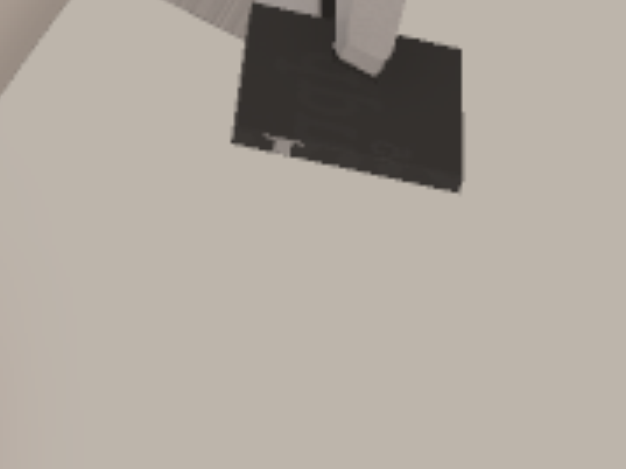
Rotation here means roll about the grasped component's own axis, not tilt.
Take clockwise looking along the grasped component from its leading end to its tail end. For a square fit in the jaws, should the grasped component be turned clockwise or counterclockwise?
clockwise
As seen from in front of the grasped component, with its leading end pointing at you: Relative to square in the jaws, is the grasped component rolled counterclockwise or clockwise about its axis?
counterclockwise
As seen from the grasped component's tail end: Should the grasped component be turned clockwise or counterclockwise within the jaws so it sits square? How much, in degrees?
counterclockwise, 16°
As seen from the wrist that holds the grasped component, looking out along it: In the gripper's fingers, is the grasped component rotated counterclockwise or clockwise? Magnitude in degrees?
clockwise, 16°
